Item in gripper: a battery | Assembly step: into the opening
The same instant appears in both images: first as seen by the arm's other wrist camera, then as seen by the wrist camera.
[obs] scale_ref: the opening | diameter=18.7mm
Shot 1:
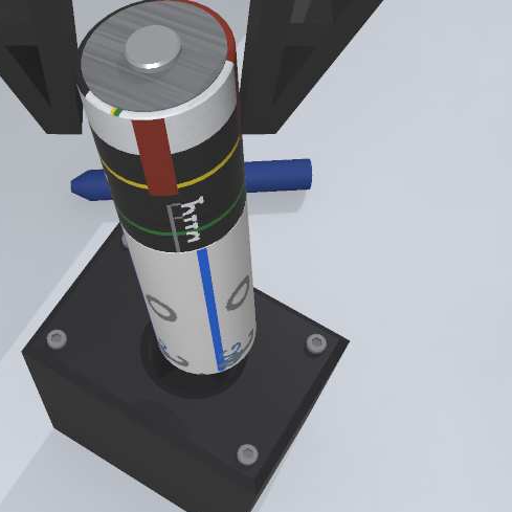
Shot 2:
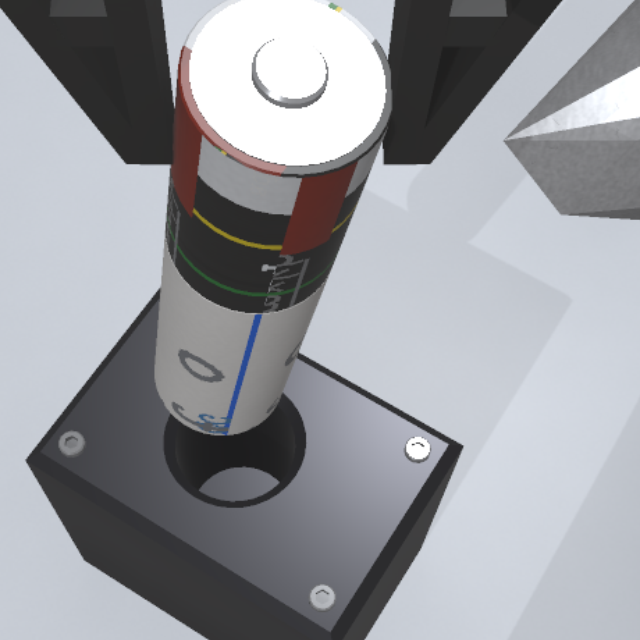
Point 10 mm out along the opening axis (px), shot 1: [196, 328]
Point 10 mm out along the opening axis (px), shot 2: [232, 413]
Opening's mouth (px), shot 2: [234, 440]
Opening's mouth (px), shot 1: [194, 348]
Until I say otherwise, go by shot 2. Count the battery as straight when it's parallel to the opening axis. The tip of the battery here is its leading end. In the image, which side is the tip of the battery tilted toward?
Left
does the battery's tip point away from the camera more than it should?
yes
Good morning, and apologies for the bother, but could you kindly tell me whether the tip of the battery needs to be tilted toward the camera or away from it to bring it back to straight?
Toward
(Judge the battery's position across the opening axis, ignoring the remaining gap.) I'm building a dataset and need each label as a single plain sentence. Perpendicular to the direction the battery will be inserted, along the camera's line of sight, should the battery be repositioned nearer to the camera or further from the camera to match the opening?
It should be repositioned nearer to the camera.
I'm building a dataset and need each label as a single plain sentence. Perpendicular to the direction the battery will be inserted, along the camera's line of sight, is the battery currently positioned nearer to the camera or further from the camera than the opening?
It is positioned further from the camera.
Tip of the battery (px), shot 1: [206, 330]
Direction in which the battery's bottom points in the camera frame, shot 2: [-0.14, 0.28, 0.95]
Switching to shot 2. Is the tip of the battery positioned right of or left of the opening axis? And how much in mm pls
Left, 1.2 mm
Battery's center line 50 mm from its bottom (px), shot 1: [170, 145]
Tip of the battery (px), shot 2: [219, 375]
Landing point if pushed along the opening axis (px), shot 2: [224, 421]
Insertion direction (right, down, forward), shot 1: [0.00, 0.35, 0.94]
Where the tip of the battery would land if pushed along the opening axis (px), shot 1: [202, 362]
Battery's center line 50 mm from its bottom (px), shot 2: [265, 178]
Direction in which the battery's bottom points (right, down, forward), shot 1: [0.14, 0.42, 0.90]
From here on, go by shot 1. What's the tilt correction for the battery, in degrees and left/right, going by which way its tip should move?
9° left
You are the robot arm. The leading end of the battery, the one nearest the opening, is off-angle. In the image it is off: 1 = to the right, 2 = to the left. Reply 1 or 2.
1
